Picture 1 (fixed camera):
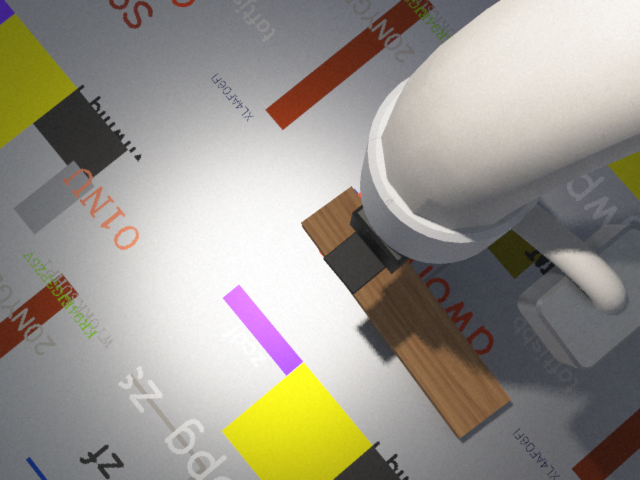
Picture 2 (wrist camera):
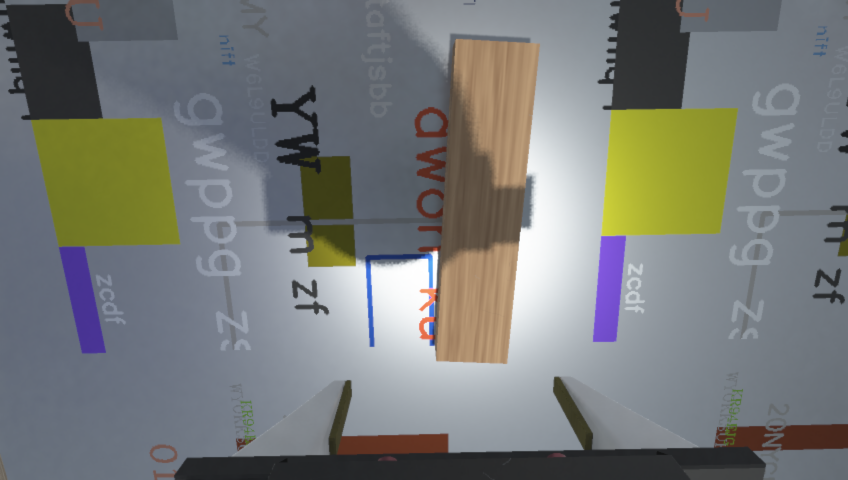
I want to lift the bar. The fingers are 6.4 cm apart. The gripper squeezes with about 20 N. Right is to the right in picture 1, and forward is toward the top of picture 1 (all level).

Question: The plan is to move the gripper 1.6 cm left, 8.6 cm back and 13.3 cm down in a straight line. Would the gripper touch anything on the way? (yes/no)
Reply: yes
